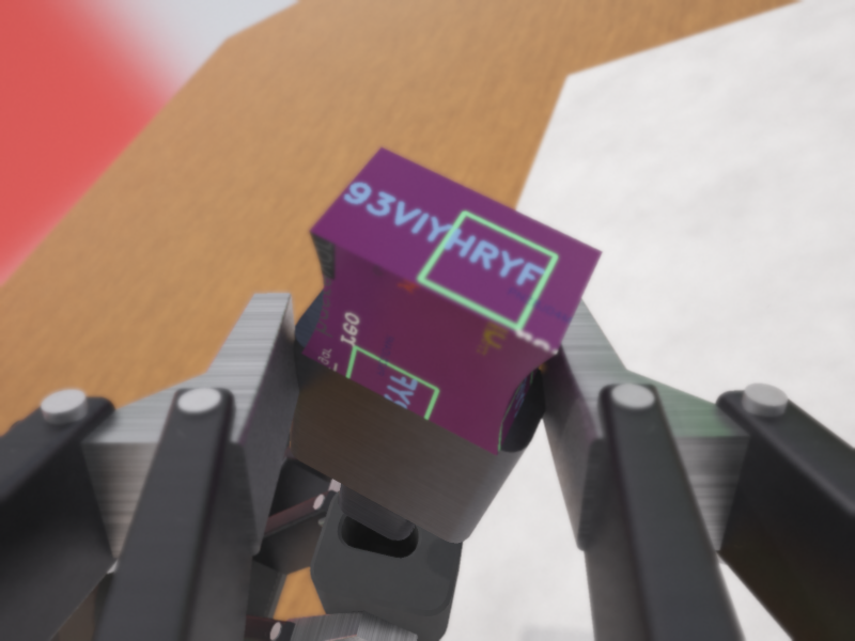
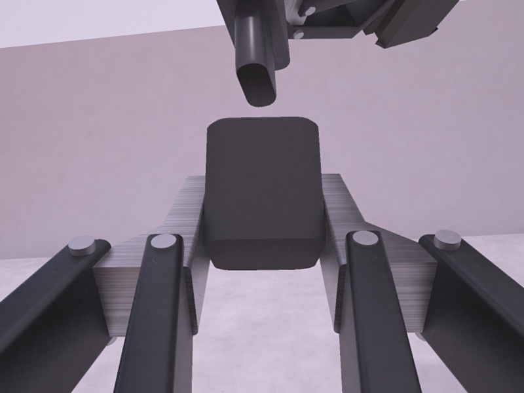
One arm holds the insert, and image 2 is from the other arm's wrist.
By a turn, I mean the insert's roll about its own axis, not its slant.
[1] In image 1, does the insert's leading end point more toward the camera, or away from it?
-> away
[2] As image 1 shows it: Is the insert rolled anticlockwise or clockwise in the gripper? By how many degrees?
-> 27° clockwise
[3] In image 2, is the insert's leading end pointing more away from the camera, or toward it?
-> toward
